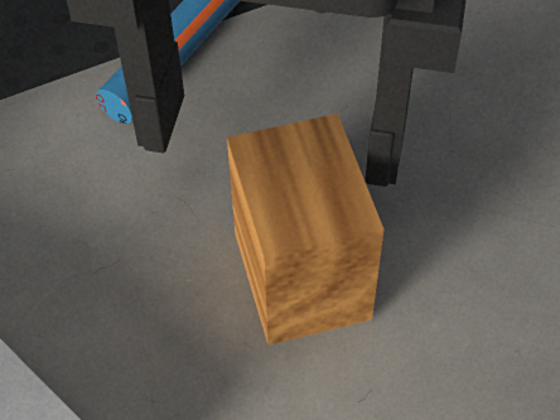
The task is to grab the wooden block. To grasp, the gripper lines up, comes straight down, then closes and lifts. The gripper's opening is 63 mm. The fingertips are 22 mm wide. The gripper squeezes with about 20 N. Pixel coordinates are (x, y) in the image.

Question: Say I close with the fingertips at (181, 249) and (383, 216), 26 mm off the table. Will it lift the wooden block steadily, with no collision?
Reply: Yes
